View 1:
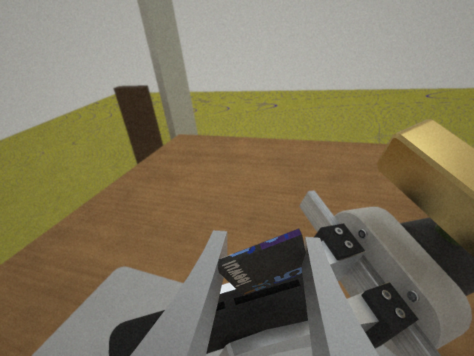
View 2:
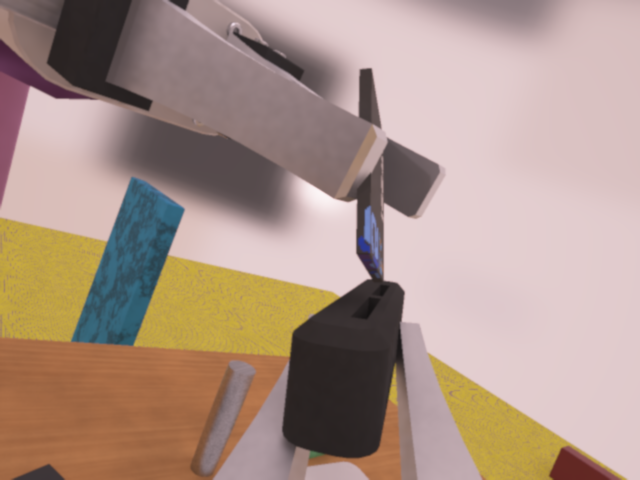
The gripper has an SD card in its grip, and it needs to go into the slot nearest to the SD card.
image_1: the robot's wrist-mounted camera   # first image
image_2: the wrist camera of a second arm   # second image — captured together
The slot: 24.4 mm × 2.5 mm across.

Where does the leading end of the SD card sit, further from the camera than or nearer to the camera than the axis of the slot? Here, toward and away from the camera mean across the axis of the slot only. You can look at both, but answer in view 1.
Further
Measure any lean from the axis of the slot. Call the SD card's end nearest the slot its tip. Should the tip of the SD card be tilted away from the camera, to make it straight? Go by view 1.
No
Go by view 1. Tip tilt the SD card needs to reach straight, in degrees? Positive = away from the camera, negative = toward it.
-13°
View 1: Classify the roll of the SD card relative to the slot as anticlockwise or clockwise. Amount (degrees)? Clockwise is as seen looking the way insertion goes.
Clockwise, 1°
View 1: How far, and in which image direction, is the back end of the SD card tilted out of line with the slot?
10° to the left
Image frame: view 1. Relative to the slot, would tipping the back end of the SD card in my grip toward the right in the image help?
Yes
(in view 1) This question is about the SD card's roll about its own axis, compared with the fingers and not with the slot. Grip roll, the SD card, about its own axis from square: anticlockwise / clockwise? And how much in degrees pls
Anticlockwise, 22°
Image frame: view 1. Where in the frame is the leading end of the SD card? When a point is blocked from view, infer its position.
(275, 280)
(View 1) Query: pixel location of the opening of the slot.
(267, 291)
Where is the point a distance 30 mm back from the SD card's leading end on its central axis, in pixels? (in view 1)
(258, 250)
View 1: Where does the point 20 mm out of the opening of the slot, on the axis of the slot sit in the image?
(269, 263)
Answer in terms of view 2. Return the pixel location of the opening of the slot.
(368, 306)
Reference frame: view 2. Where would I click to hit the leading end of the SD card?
(371, 270)
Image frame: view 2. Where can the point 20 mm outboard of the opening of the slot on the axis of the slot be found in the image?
(380, 195)
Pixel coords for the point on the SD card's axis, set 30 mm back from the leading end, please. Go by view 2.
(373, 117)
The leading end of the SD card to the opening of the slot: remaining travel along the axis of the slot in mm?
6.6 mm
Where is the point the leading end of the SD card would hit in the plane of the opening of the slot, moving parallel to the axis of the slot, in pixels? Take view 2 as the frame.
(367, 308)
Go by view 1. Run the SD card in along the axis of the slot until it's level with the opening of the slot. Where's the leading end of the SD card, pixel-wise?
(274, 289)
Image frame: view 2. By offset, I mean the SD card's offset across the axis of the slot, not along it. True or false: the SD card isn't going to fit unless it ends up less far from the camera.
False
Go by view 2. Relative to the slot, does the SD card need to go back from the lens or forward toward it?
Back from the lens, 2.6 mm.
